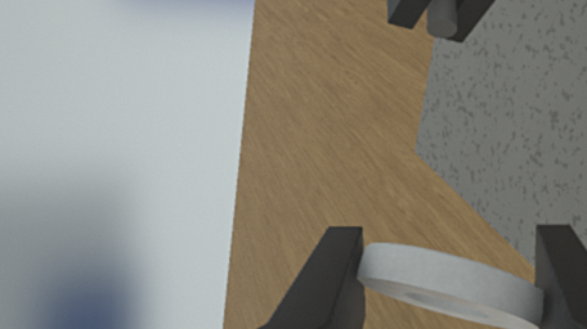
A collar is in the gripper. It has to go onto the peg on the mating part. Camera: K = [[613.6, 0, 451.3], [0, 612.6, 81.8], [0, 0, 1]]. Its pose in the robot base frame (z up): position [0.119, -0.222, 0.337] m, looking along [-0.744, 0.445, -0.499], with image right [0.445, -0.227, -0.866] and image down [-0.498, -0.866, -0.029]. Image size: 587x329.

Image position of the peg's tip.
[441, 28]
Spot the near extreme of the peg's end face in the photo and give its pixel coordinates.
[441, 19]
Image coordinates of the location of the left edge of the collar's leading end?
[366, 248]
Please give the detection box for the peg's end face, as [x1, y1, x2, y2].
[426, 19, 456, 38]
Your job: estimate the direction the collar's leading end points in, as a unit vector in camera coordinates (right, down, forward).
[0.25, -0.87, 0.42]
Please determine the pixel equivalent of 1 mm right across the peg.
4.9
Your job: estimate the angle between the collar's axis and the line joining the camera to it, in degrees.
81°
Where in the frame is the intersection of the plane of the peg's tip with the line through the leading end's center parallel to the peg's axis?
[451, 29]
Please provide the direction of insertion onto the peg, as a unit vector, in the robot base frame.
[0.00, 0.97, -0.24]
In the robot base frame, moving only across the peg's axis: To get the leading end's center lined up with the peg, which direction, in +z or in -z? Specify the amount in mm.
+z, 1.8 mm
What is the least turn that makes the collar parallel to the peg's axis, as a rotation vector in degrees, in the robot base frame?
[10, 3, 13]
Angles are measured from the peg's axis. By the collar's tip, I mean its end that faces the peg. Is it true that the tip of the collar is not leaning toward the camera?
No
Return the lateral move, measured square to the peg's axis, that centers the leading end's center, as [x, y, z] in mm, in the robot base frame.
[-0.7, 0.4, 1.8]
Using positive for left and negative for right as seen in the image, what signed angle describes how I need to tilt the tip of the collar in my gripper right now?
15°
